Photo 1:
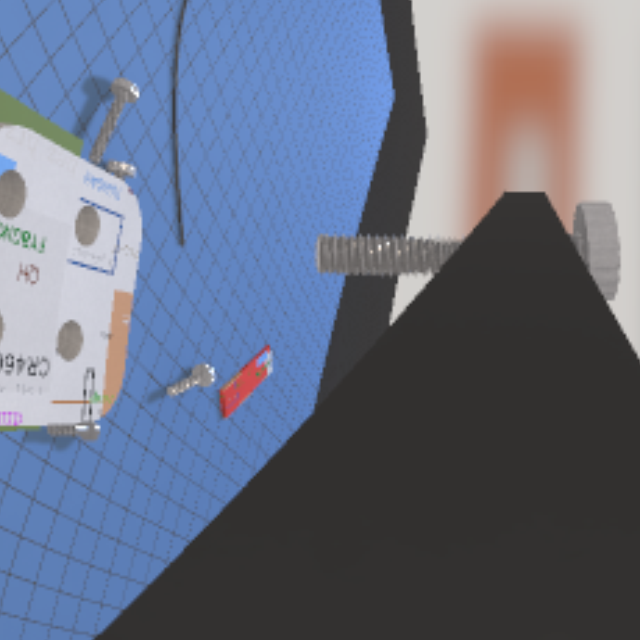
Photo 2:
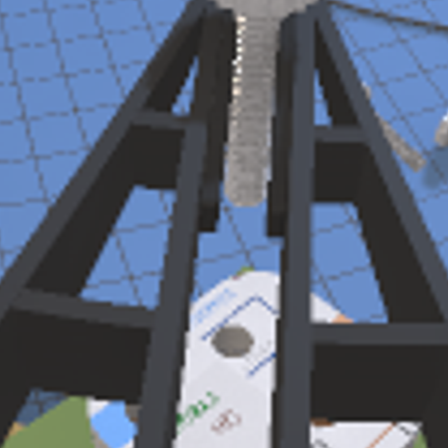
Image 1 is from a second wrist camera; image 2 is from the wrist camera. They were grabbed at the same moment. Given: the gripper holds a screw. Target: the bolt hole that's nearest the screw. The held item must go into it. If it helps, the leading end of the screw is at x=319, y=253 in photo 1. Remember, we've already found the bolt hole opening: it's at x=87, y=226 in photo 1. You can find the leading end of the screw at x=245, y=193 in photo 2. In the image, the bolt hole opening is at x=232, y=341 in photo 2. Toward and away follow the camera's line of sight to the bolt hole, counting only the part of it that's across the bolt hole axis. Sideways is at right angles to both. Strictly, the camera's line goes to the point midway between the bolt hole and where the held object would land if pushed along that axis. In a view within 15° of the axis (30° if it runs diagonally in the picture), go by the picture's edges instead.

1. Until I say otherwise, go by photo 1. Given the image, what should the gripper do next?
Tilt the screw's back end 4.0 degrees down in the image and 5.2 degrees toward the camera, pivoting on its leading end. Shift the screw 0.16 cm down in the image and 0.24 cm toward the camera. Then slide it straight in.
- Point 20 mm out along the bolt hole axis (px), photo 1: x=188, y=245
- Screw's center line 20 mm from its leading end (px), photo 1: x=460, y=256
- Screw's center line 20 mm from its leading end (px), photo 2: x=253, y=88
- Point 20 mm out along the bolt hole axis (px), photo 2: x=237, y=282
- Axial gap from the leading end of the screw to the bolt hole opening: 4.03 cm
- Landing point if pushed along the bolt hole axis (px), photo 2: x=233, y=327
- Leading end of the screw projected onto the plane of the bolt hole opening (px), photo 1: x=97, y=218
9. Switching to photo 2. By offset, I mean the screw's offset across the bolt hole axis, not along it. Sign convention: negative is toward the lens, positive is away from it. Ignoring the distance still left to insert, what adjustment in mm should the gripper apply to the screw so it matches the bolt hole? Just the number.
-2.8
